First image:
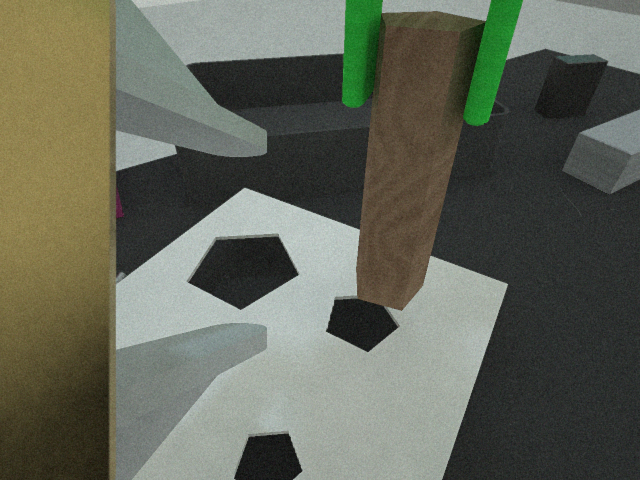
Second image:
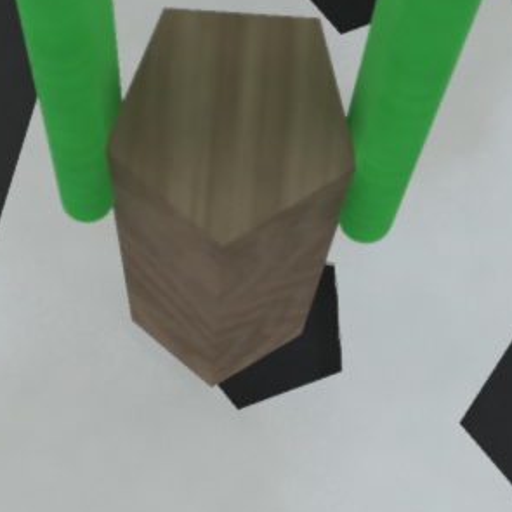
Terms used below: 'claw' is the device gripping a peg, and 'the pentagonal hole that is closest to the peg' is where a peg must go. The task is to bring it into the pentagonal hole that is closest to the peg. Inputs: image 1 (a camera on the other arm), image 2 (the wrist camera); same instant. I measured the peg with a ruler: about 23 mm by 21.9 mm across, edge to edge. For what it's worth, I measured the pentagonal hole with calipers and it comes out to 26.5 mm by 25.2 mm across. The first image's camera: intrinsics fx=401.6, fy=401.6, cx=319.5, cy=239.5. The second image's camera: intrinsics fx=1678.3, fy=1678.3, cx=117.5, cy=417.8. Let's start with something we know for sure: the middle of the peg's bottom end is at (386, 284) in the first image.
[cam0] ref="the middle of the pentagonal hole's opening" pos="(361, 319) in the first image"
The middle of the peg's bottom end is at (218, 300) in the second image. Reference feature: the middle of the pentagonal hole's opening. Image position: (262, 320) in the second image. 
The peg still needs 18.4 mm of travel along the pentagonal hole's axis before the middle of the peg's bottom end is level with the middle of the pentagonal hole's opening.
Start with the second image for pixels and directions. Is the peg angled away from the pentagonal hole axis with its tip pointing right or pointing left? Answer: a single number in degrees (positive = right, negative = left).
0

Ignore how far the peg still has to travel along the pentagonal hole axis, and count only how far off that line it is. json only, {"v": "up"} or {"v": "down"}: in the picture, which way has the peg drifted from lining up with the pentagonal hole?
{"v": "down"}

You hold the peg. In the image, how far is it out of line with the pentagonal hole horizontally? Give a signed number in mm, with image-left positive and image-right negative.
+6.9 mm

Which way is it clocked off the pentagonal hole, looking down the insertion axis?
Counterclockwise

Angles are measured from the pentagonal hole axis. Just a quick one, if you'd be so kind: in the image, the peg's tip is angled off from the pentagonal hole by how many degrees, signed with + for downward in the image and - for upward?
-3°

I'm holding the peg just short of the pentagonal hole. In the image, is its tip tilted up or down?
Up
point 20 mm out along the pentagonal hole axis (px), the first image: (365, 280)
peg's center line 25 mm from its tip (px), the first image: (396, 222)
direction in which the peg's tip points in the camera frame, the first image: [-0.02, 0.79, 0.62]
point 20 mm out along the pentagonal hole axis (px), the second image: (269, 283)
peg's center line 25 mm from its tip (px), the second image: (222, 256)
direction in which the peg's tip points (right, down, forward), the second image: [0.04, 0.14, 0.99]
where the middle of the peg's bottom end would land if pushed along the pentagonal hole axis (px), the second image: (215, 333)
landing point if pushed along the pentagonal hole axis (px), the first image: (380, 318)
